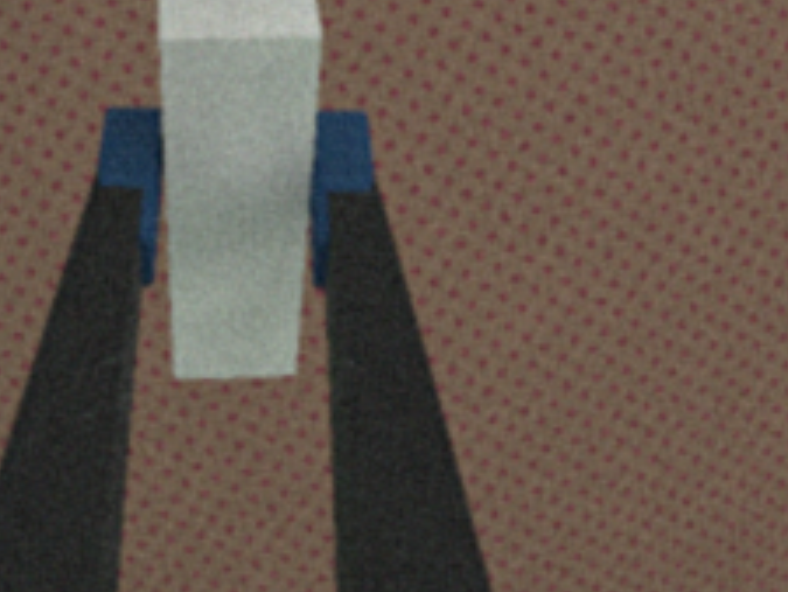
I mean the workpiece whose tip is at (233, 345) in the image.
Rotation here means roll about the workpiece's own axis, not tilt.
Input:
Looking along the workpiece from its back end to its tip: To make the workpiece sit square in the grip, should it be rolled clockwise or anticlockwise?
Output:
Clockwise
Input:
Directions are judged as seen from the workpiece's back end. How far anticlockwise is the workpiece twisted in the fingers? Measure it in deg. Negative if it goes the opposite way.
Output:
3.5
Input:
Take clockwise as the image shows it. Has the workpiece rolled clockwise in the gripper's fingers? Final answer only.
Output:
No
